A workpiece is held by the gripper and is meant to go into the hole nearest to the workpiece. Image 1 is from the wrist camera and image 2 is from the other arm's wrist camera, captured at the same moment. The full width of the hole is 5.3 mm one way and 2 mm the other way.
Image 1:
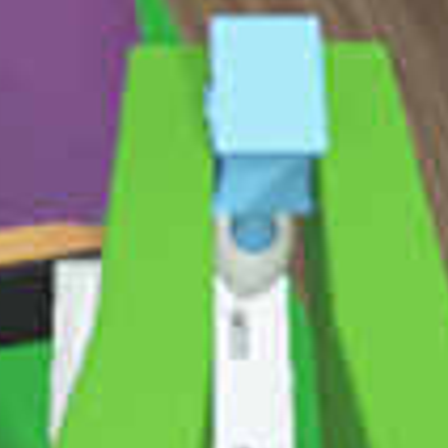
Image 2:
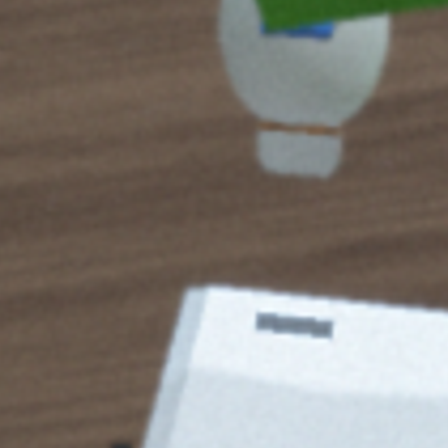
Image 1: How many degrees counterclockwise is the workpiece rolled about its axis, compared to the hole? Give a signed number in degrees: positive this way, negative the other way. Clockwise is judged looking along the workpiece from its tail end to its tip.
0
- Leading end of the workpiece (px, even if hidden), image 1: (243, 280)
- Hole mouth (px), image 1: (238, 333)
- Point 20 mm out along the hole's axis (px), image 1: (248, 250)
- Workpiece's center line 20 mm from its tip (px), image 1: (255, 184)
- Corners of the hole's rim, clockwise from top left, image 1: (226, 307), (247, 307), (249, 360), (228, 360)
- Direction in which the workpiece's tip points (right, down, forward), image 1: [-0.01, 0.57, 0.82]
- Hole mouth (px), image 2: (294, 325)
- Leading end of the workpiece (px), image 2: (298, 168)
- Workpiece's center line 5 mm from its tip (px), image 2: (300, 102)
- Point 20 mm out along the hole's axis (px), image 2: (302, 77)
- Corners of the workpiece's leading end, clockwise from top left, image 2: (270, 159), (330, 164), (328, 177), (267, 171)
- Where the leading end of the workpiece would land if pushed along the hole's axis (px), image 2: (293, 326)
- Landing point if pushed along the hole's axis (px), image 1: (237, 333)
